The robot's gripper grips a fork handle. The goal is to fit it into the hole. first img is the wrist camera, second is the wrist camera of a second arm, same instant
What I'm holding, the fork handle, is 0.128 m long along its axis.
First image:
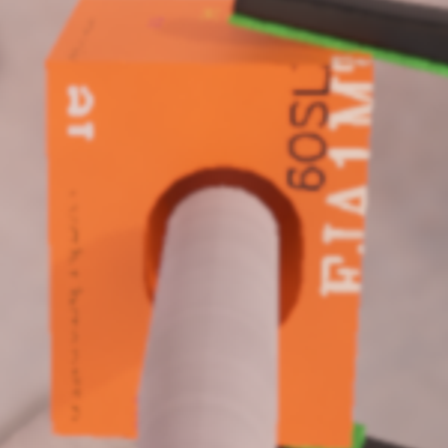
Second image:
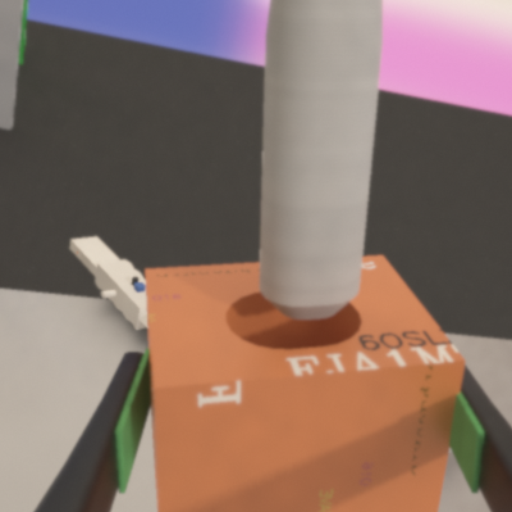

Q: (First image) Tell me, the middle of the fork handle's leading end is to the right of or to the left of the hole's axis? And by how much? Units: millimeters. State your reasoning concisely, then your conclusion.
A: Leading end at x=222, y=244, hole at x=223, y=259
Gap along the axis ≈ 1.6 mm
Pushed straight in, it lands at x=222, y=240
Its miss has a component of 2.0 px to the left
Scale that way ≈ 8.48 px/mm
Offset = 2.0 / 8.48 = 0.2 mm
Final answer: Left, 0.2 mm

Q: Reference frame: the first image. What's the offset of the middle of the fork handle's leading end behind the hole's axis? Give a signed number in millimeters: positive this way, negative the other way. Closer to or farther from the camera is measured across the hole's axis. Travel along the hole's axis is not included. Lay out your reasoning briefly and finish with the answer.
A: The first image: leading end at x=222, y=244, hole at x=223, y=259
The second image: leading end at x=307, y=307, hole at x=293, y=316
Let g be the gap along the axis, d the offset away from the first image's camera, and s the offset to the right in the first image
s ≈ -0.2 mm
In the first image it looks -1.7 mm out along the axis: 0.36 g + 0.93 d = -1.7
In the second image it looks 1.8 mm out along the axis: 0.86 g - 0.1 d - 0.51 s = 1.8
Solving: g = 1.7 mm, d = -2.5 mm
Final answer: -2.5
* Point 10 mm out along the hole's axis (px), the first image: x=220, y=290
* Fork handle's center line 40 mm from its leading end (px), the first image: x=209, y=395
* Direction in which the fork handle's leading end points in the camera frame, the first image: [0.11, -0.37, 0.92]
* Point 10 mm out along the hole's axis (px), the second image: x=296, y=264
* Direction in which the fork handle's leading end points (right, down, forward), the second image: [-0.02, 0.91, 0.41]
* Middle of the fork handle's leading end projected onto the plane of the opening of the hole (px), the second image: x=307, y=315

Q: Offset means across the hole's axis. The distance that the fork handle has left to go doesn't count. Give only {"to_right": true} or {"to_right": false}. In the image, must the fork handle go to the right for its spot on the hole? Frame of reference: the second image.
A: {"to_right": false}

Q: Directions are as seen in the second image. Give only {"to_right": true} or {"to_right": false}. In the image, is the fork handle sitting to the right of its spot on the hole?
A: {"to_right": true}
